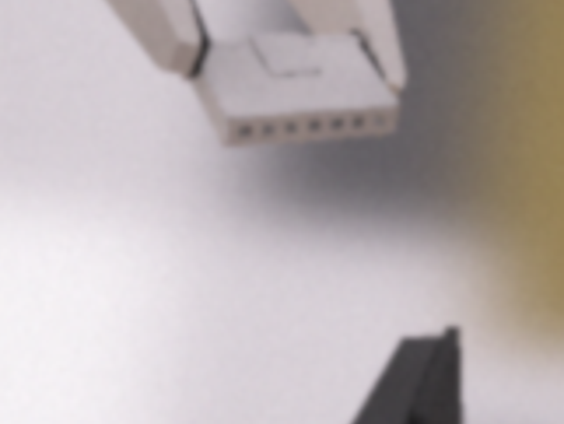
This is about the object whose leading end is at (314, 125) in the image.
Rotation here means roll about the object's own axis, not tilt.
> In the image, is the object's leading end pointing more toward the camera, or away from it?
Toward

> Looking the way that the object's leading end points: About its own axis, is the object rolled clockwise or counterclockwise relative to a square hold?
Clockwise
